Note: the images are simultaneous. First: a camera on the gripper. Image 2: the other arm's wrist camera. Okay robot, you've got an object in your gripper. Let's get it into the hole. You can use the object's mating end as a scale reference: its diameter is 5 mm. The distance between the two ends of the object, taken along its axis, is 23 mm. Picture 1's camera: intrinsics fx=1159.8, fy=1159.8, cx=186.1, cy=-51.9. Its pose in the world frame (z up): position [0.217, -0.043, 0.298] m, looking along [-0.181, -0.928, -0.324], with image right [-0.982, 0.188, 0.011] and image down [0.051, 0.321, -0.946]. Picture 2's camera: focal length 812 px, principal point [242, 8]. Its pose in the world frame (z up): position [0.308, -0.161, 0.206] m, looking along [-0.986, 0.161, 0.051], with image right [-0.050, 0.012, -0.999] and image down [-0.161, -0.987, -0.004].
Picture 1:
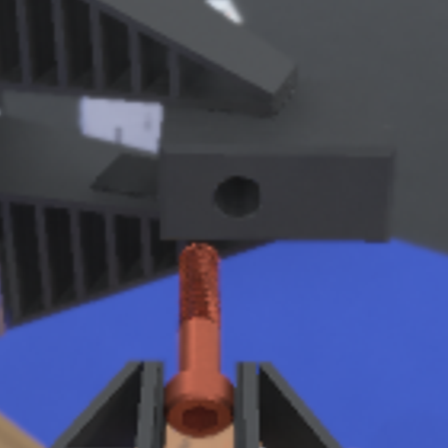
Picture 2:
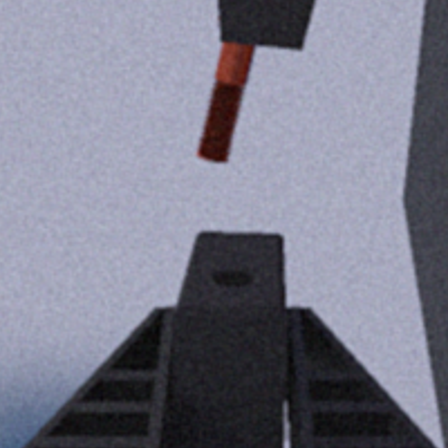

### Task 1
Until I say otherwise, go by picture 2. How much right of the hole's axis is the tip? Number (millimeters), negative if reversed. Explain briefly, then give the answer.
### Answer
Tip at [211, 158], hole at [235, 277]
Gap along the axis ≈ 19.1 mm
Pushed straight in, it lands at [210, 290]
Its miss has a component of 25.3 px left
Scale that way ≈ 6.86 px/mm
Offset = 25.3 / 6.86 = 3.7 mm
=> -3.7
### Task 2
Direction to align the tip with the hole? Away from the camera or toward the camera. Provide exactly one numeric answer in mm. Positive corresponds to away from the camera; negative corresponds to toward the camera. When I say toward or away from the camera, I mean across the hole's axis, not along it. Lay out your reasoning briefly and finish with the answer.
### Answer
Picture 2: tip at [211, 158], hole at [235, 277]
Picture 1: tip at [199, 257], hole at [238, 198]
Let g be the gap along the axis, d the offset away from picture 2's camera, and s the offset to the right in picture 2
s ≈ -3.7 mm
In picture 2 it looks 15.9 mm out along the axis: 0.93 g + 0.37 d + 0.01 s = 15.9
In picture 1 it looks -5.0 mm across the axis (right is positive): 1.0 d + 0.02 s = -5.0
Solving: g = 19.1 mm, d = -4.9 mm
=> 4.9
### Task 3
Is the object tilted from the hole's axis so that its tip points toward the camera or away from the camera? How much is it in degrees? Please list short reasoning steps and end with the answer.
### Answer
Tip at [211, 158]
10 mm back along its center line: [228, 90]
If it were straight, that would be at [212, 88]
The difference has a component of 0.1 px away from the camera
At about 1.11 px/mm, that's 0.1 / 1.11 = 0.1 mm
Its rear end leans asin(0.1 / 10) = 1° that way, so its tip points toward the camera
=> 1° toward
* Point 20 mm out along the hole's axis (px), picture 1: [240, 286]
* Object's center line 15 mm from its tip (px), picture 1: [199, 358]
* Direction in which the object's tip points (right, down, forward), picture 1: [0.01, -0.53, 0.85]
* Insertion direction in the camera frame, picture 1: [0.03, -0.34, 0.94]
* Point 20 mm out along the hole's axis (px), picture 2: [237, 144]
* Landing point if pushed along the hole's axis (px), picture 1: [201, 176]
